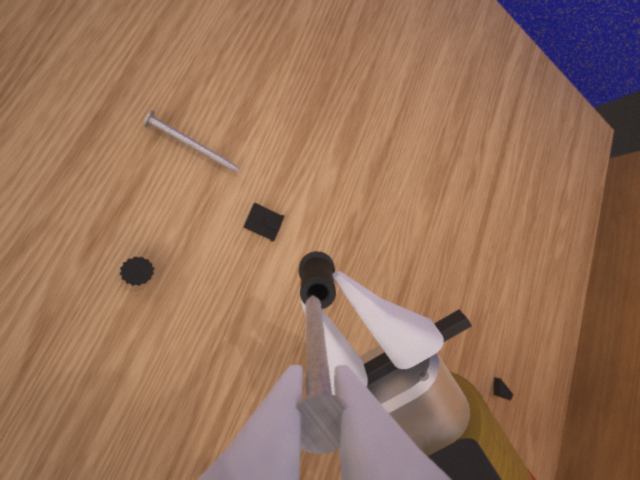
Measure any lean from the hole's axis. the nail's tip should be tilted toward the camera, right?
yes
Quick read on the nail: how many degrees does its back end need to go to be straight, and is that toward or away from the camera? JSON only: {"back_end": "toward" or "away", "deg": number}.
{"back_end": "away", "deg": 5.0}
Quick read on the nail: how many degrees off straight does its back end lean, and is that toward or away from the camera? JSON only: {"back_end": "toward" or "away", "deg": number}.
{"back_end": "toward", "deg": 5.0}
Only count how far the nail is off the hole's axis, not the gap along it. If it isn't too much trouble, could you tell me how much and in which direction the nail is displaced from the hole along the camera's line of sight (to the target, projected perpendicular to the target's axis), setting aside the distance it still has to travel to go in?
0.9 mm toward the camera
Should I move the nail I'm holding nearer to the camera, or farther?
I should move it farther.
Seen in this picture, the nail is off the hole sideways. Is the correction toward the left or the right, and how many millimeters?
Toward the right, 2.2 mm
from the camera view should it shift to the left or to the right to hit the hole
to the right
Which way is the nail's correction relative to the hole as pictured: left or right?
Right
